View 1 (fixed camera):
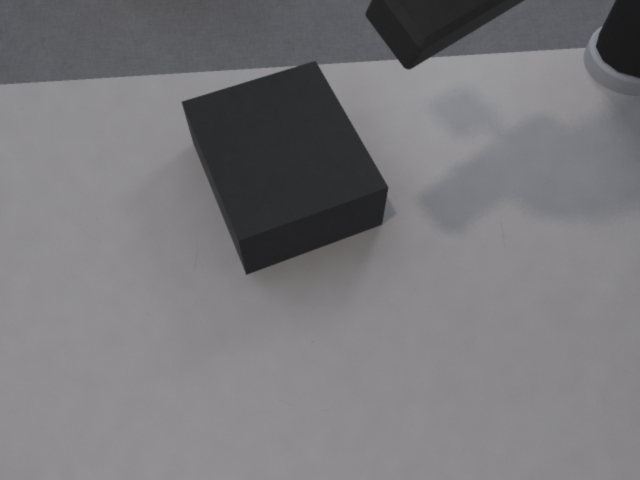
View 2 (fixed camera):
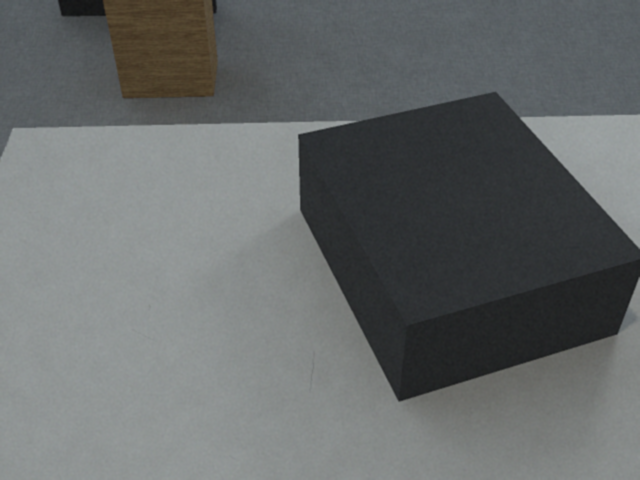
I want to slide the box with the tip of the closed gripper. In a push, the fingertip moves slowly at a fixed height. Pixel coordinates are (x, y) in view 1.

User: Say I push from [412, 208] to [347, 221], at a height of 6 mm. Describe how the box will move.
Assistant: It slides, and turns clockwise by about 10° (seen from above).
